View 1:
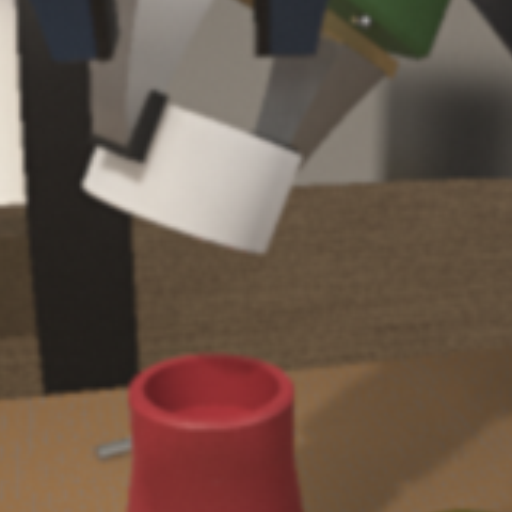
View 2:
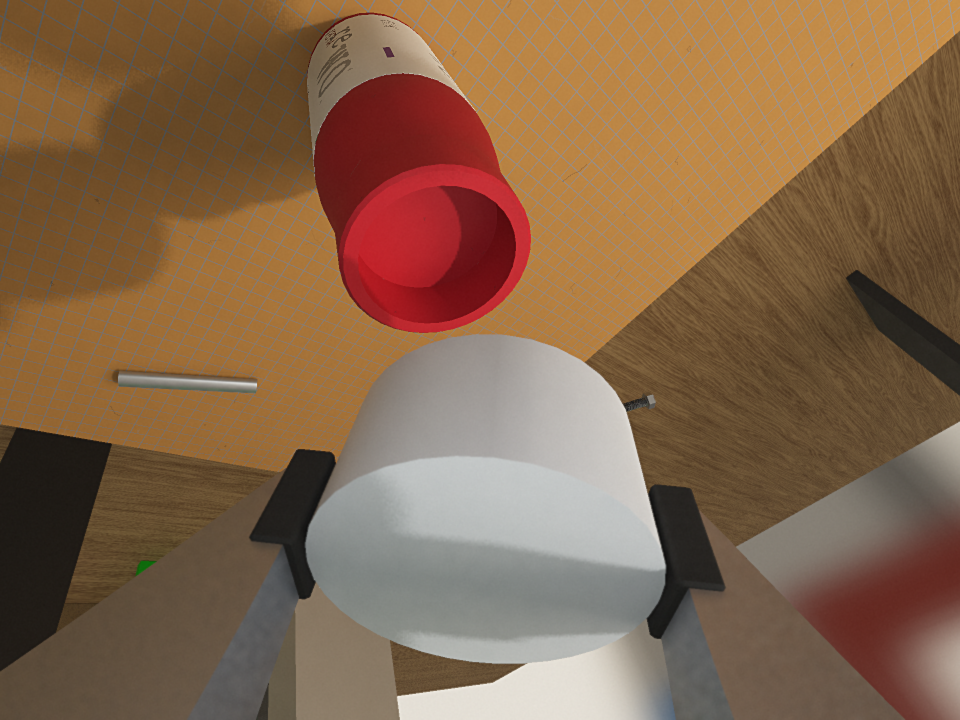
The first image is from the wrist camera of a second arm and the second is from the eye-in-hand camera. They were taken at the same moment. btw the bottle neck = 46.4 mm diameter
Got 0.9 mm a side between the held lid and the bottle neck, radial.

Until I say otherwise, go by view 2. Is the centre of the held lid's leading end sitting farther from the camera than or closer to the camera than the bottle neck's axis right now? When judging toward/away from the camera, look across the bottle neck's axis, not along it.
farther
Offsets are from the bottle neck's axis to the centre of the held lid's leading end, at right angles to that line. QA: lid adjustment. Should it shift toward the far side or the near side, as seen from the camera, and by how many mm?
Near side, 11.1 mm
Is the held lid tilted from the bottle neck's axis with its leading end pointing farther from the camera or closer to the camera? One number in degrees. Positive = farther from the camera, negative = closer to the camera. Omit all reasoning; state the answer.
16
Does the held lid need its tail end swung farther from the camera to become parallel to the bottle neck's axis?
yes
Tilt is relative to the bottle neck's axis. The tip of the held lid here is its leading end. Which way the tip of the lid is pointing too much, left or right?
It points too much to the right.
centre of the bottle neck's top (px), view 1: x=211, y=385
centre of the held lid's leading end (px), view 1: x=174, y=218
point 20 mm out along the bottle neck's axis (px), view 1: x=209, y=318
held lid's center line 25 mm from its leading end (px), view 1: x=207, y=129
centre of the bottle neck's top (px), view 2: x=440, y=262
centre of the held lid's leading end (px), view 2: x=492, y=447
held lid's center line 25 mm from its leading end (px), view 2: x=482, y=568
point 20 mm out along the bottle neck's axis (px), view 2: x=459, y=315
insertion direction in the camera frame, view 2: [-0.26, -0.70, 0.67]
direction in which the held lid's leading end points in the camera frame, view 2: [0.08, -0.57, 0.82]
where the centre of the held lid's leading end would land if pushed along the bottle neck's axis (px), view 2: x=441, y=299
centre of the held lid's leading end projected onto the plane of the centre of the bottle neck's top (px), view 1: x=180, y=375
